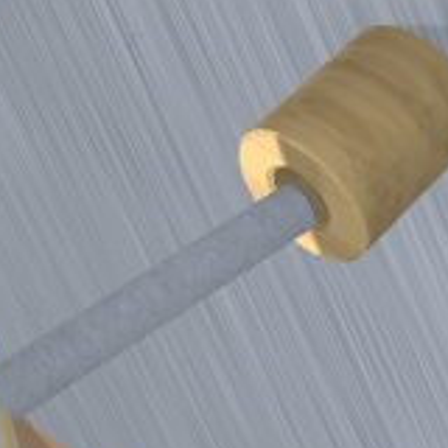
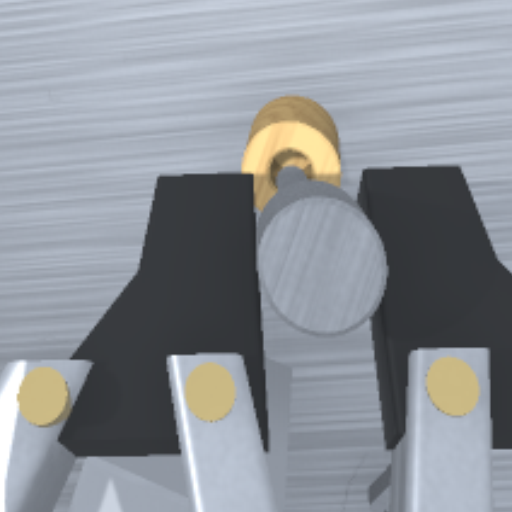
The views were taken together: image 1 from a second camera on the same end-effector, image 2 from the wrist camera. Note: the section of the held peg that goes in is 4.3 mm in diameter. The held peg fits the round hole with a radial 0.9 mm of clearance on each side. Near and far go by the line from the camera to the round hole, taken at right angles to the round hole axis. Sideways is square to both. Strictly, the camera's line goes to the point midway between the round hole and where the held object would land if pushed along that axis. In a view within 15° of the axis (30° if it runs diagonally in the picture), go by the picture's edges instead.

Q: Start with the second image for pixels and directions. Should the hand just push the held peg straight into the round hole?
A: Not yet. Swing the held peg's back end 3.5° left and 8.9° away from the camera, pivoting on its tip. Move the held peg 0.9 mm toward the camera. Then push it straight in.
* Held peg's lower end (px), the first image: (302, 203)
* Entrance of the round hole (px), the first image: (297, 198)
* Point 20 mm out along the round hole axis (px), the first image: (147, 341)
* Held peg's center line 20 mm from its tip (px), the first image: (123, 317)
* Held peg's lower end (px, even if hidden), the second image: (291, 181)
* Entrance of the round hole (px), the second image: (290, 173)
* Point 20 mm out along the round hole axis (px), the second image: (286, 219)
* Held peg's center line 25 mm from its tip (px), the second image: (302, 210)
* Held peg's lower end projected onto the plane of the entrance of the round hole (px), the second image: (291, 180)
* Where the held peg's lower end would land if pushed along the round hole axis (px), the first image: (305, 200)

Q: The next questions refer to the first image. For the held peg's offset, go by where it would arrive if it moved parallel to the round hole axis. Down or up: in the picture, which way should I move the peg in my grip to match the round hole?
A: up

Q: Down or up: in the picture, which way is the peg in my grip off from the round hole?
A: down

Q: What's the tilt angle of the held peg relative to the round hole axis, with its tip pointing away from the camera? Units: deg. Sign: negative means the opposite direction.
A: -2.7

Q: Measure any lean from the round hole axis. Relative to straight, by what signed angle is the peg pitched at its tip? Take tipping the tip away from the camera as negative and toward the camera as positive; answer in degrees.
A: +2.7°
